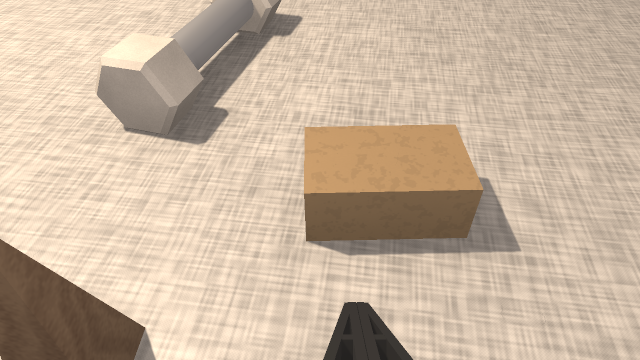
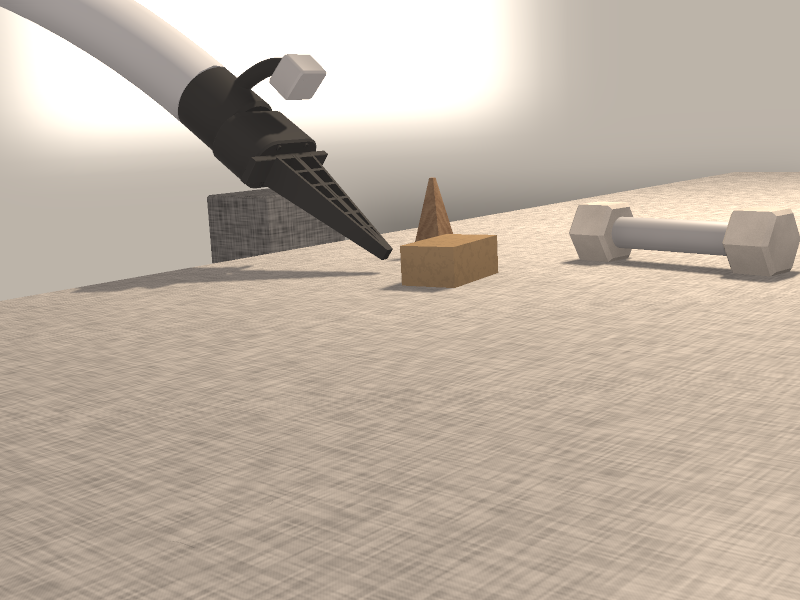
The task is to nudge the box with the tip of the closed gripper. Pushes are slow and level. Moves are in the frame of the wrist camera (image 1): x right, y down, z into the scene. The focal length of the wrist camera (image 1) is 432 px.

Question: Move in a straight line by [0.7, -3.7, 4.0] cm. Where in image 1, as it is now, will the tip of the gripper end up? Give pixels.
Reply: [364, 199]

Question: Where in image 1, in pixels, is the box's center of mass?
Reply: [383, 180]

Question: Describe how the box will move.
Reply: It slides, and turns clockwise by about 5° (seen from above).
